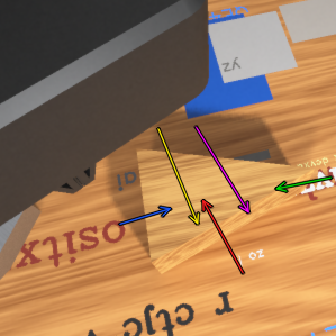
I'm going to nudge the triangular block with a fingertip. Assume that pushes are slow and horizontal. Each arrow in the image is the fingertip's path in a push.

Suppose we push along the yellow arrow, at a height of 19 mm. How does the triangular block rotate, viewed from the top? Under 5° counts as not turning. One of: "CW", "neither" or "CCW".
CCW
